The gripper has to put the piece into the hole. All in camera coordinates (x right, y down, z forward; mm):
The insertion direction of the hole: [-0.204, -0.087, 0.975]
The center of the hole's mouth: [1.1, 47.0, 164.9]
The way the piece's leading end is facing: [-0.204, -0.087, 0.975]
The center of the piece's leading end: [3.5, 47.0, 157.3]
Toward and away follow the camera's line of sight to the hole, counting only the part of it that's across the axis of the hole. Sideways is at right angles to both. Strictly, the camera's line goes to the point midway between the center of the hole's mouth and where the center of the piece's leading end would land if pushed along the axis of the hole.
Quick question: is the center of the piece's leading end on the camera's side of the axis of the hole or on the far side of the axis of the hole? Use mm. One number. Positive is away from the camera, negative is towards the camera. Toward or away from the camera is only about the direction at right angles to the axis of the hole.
-0.2
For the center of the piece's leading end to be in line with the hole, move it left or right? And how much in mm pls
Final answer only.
1.0 mm left
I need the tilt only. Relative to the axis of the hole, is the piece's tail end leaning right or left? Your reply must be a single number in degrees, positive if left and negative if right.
0
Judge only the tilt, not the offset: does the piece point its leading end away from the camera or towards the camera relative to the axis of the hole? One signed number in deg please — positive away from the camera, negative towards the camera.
0
